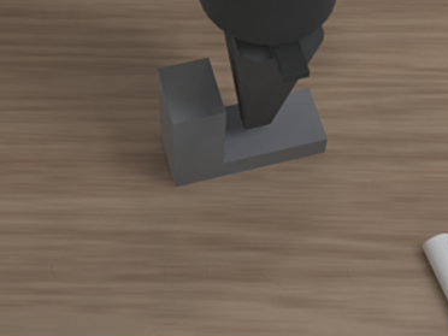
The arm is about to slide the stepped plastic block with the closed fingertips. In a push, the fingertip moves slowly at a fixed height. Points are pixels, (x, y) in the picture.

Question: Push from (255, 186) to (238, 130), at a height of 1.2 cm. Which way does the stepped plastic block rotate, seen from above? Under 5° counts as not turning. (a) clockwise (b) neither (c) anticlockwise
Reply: c
